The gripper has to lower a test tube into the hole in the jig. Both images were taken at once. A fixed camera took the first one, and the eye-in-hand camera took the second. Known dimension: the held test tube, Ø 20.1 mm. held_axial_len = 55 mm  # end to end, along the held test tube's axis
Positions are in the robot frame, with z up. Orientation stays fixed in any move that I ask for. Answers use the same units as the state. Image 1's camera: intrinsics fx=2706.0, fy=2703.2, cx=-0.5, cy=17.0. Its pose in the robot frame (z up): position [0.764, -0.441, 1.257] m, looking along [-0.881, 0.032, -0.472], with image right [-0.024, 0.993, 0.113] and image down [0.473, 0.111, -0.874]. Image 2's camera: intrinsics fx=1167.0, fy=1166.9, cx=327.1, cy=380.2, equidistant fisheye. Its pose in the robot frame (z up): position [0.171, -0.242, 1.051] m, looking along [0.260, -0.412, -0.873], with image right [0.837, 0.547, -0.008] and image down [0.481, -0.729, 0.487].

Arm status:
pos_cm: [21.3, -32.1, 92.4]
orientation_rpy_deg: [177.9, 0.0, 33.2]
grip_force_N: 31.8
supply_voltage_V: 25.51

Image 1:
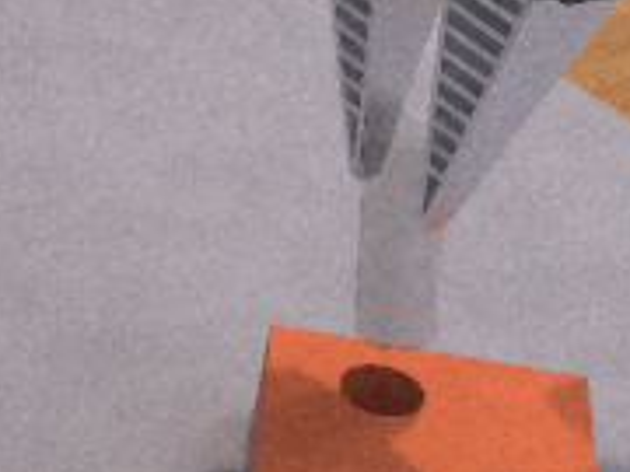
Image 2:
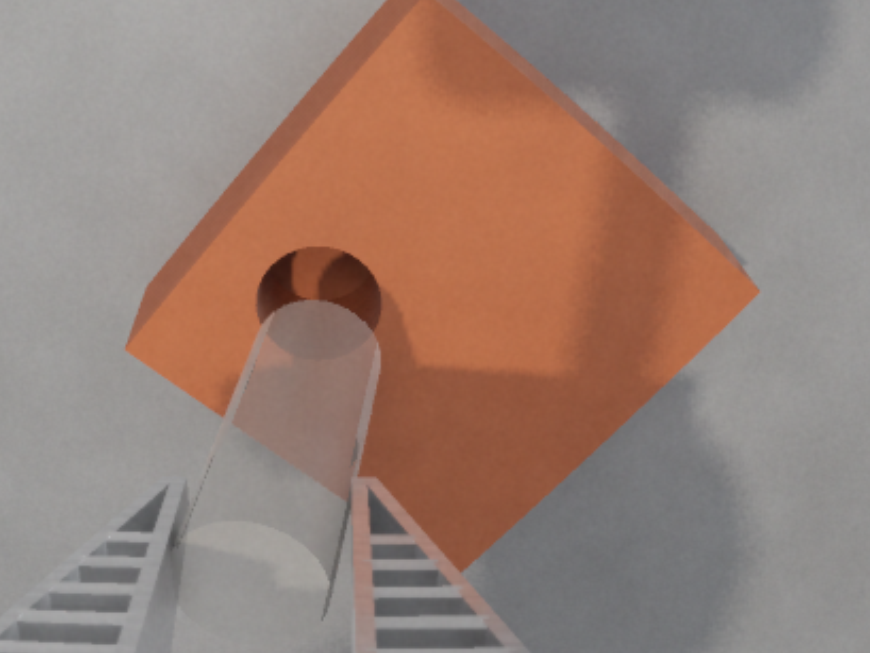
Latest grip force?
31.8 N
